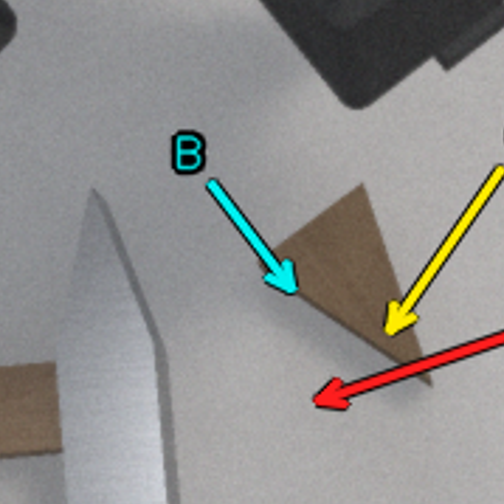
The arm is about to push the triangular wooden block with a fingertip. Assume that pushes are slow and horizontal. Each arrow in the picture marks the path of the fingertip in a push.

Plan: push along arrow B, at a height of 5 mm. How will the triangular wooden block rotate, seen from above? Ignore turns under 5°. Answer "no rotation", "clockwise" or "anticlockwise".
anticlockwise
